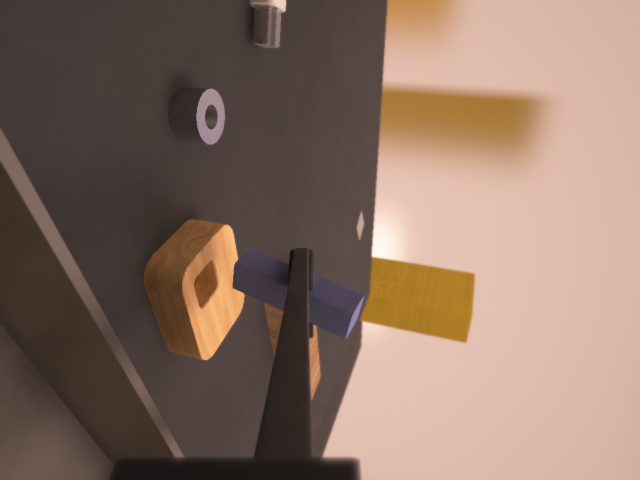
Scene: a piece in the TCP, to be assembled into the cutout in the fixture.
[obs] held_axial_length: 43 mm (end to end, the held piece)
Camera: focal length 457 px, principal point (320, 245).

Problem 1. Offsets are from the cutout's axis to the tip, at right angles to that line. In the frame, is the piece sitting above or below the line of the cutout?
Above

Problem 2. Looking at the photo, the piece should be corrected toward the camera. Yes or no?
No

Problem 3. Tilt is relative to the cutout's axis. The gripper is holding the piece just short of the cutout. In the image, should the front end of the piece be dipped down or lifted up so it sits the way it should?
down

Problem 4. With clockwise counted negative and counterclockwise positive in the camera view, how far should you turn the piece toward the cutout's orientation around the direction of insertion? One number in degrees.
+5°

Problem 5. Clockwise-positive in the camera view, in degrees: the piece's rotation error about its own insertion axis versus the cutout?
5°

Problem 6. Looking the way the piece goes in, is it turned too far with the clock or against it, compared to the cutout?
With it

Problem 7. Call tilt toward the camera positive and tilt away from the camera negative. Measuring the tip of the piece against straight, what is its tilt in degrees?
+3°
